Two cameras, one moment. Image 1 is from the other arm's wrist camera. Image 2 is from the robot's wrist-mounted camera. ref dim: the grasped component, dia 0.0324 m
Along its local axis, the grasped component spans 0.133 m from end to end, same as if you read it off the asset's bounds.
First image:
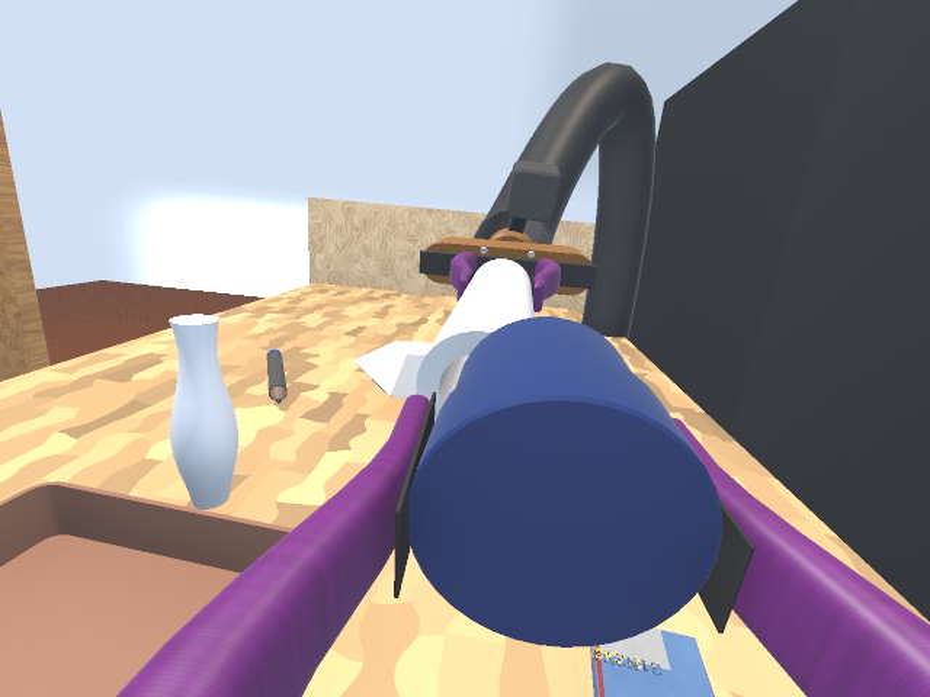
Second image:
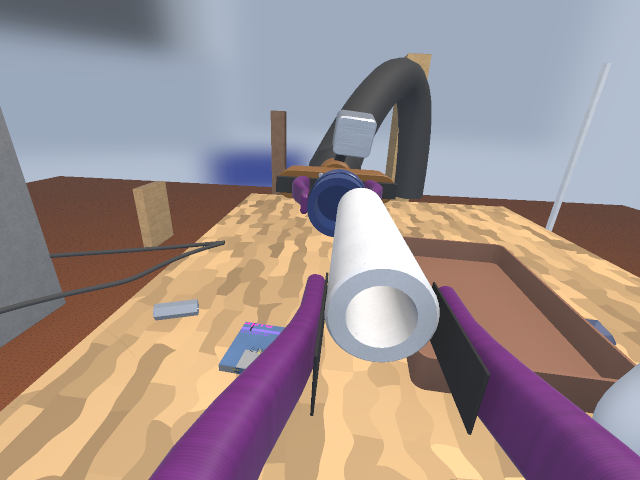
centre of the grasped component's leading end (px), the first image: (477, 391)
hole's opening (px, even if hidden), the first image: (542, 400)
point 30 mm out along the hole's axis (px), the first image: (538, 358)
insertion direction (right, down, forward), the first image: [-0.12, 0.33, -0.94]
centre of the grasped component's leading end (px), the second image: (360, 210)
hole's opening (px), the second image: (337, 208)
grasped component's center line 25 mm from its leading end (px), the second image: (362, 220)
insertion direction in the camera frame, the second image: [0.08, -0.32, 0.94]
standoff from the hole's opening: 0.11 cm
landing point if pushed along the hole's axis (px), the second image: (360, 210)
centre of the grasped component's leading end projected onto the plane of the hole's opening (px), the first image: (477, 393)

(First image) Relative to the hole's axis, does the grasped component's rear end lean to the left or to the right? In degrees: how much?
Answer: 0°

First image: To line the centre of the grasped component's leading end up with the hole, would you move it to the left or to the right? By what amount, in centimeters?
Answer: 1.63 cm right

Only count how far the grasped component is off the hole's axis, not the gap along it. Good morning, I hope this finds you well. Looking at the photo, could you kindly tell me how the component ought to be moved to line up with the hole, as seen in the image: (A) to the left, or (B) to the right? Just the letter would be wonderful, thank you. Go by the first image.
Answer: B

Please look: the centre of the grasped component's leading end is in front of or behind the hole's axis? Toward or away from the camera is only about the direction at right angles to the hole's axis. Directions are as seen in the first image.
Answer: in front

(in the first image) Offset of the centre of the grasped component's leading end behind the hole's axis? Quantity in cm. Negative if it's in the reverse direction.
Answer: -0.07
